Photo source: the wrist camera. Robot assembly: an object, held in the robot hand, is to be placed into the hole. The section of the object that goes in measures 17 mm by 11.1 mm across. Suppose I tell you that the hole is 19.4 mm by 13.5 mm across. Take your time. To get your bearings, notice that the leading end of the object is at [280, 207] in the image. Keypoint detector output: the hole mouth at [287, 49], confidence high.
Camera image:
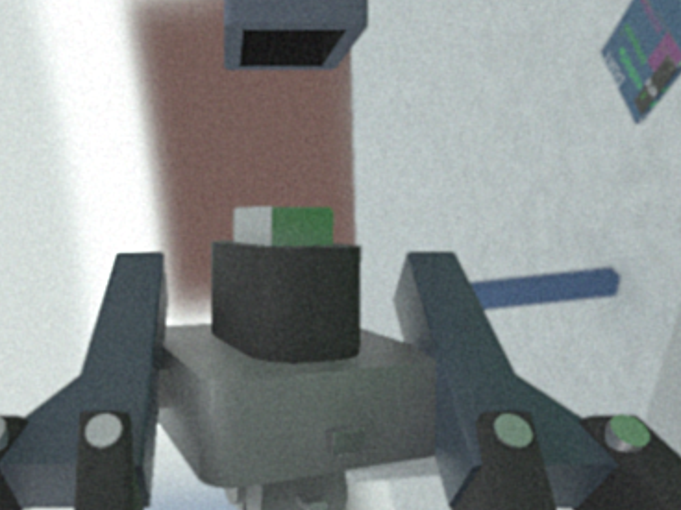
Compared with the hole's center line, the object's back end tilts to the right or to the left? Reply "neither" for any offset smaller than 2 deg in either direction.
neither
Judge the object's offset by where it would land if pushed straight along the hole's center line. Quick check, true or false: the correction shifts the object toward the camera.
True
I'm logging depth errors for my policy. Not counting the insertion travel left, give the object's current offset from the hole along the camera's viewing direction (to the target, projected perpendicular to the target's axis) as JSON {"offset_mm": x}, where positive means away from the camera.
{"offset_mm": 15.9}
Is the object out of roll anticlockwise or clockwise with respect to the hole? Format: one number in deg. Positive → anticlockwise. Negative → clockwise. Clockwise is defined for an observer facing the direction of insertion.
-19
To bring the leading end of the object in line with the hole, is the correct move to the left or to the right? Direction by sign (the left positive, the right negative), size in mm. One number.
-0.9
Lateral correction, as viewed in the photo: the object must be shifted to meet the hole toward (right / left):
Right
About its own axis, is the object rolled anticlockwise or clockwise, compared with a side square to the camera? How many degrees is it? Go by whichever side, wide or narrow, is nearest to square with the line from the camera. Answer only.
25 deg clockwise
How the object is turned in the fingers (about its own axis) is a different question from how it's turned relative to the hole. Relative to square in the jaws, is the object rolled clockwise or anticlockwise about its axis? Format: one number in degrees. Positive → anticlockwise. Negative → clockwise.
-19
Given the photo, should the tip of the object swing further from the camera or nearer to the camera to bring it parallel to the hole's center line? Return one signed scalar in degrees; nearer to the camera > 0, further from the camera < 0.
0
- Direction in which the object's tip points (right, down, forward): [0.00, -1.00, -0.05]
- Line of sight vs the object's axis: 89 deg
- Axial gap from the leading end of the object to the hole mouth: 22.8 mm
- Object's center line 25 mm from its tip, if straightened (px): [280, 349]
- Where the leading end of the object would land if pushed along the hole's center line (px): [281, 75]
